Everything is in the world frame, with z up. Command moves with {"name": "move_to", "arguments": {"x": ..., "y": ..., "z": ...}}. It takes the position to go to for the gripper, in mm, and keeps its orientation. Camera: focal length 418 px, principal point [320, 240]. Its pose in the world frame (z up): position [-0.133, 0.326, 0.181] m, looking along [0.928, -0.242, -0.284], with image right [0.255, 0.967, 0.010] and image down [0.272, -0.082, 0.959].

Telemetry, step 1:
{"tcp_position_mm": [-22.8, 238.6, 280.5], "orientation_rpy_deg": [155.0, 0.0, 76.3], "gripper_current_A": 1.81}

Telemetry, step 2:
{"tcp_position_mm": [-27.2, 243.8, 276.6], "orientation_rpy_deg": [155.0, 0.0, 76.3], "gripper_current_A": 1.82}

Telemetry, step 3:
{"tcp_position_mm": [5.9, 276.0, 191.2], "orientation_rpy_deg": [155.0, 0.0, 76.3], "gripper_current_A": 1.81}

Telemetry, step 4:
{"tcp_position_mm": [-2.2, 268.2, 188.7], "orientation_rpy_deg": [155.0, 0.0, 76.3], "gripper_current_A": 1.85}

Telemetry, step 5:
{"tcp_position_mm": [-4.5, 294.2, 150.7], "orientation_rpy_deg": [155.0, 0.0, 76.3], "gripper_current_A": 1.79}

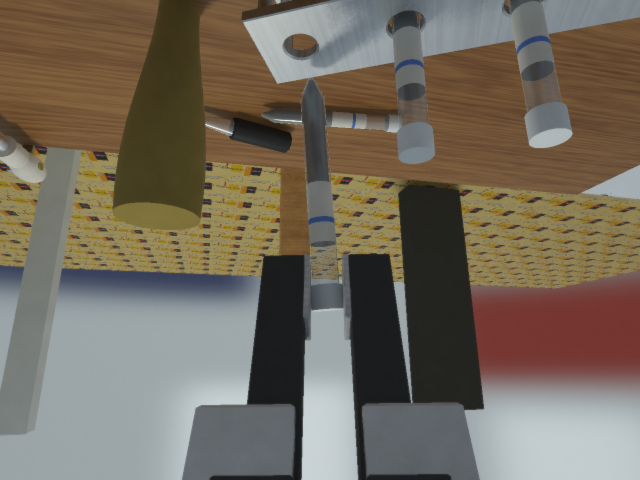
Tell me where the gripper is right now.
[-4.5, 294.2, 150.7]
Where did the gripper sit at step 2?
[-27.2, 243.8, 276.6]
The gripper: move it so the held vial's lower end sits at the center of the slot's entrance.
{"name": "move_to", "arguments": {"x": -15.6, "y": 293.9, "z": 146.2}}
